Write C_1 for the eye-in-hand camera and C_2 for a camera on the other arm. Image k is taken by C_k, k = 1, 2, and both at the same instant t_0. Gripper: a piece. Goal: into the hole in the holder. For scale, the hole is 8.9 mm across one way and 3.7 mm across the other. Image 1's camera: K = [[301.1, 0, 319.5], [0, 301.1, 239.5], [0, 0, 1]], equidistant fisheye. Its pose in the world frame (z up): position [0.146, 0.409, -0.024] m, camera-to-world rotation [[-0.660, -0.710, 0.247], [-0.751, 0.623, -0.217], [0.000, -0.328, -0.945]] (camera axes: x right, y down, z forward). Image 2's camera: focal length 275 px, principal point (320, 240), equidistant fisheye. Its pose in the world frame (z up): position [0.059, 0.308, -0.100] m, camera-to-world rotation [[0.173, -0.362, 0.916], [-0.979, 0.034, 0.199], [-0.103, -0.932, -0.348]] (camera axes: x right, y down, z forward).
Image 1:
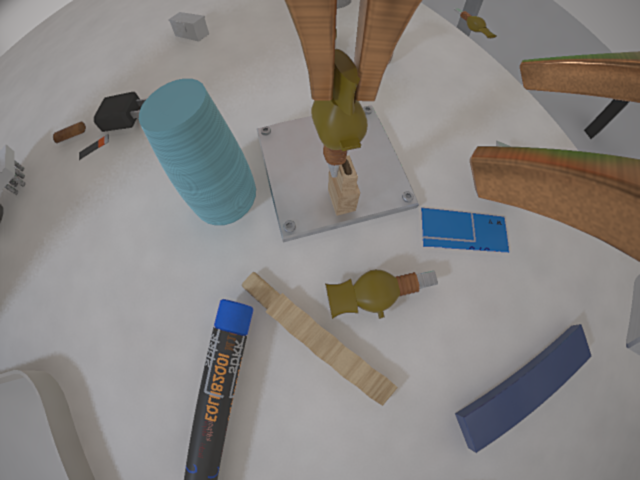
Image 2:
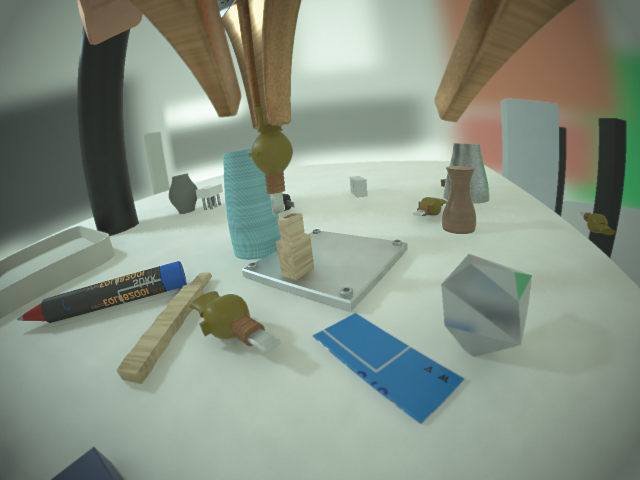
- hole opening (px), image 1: (346, 166)
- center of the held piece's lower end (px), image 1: (332, 170)
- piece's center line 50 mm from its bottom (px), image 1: (343, 80)
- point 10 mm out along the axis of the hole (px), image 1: (348, 153)
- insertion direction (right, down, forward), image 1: [0.00, 0.33, 0.94]
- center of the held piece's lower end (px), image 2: (278, 212)
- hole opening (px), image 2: (290, 215)
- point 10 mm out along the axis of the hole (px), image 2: (287, 197)
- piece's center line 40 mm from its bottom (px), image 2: (270, 137)
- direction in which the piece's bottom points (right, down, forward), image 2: [0.06, 0.93, 0.36]
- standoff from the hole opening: 0.18 cm
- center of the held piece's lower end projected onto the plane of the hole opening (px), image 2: (278, 215)
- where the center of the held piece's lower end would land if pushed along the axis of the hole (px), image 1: (332, 172)

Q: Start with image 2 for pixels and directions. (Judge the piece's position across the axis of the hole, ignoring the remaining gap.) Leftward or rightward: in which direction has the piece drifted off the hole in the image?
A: Leftward

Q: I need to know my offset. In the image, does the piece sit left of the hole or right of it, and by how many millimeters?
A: Left of it, 5.9 mm

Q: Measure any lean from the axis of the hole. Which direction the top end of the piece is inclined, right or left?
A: It is inclined to the right.

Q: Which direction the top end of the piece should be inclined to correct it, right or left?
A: It should be inclined to the left.

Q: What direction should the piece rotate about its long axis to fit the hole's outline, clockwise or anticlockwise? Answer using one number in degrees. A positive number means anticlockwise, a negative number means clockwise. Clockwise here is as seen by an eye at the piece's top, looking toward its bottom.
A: -0.6

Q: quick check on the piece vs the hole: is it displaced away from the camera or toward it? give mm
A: away from the camera, 3.9 mm

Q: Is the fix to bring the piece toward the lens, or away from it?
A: Toward the lens, 3.9 mm.

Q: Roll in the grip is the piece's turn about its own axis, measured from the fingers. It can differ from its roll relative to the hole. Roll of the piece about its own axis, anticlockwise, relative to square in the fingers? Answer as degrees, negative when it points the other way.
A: +16.1
